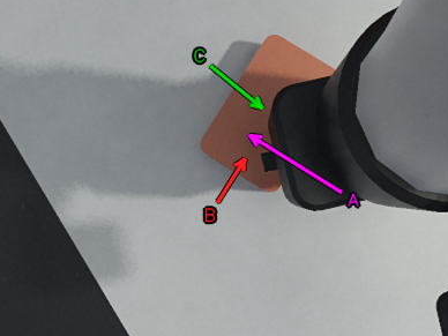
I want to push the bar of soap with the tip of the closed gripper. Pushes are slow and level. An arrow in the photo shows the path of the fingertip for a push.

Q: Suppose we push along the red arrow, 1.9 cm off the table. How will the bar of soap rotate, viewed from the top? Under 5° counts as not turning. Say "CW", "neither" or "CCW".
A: neither
